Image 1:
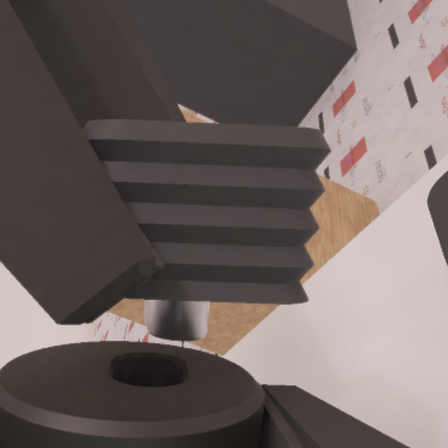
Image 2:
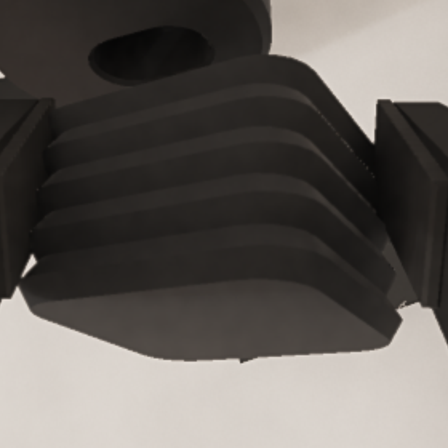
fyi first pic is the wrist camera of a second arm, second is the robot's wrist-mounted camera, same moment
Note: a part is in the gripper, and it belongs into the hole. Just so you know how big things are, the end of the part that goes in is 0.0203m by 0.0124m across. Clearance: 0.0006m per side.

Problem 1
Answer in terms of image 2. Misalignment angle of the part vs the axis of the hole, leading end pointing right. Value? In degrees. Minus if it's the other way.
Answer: 1
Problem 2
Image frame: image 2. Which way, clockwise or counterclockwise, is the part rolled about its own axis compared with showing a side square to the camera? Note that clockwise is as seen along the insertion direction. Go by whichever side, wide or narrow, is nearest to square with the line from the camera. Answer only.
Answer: Counterclockwise
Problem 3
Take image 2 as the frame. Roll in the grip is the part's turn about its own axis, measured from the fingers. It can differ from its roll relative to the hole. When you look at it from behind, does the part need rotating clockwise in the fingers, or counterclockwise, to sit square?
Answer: clockwise
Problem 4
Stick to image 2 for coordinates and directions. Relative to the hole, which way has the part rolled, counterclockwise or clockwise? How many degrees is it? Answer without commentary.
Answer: 6° counterclockwise
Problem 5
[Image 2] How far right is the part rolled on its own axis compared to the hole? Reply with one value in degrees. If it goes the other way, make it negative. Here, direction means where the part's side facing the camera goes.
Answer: -6
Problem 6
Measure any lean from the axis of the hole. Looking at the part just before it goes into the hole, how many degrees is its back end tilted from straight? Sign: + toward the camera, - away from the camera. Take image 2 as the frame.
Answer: -2°
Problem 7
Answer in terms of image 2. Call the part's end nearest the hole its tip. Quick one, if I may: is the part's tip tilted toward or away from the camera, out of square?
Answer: Toward
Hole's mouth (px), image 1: (148, 367)
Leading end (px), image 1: (173, 328)
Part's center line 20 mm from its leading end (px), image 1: (181, 235)
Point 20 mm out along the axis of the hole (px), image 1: (152, 267)
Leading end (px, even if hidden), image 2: (219, 87)
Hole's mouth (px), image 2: (150, 58)
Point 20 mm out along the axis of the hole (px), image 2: (144, 159)
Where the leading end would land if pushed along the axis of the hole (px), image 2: (219, 60)
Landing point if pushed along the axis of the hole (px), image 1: (172, 354)
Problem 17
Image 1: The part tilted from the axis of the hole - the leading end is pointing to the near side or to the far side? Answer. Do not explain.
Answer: Far side
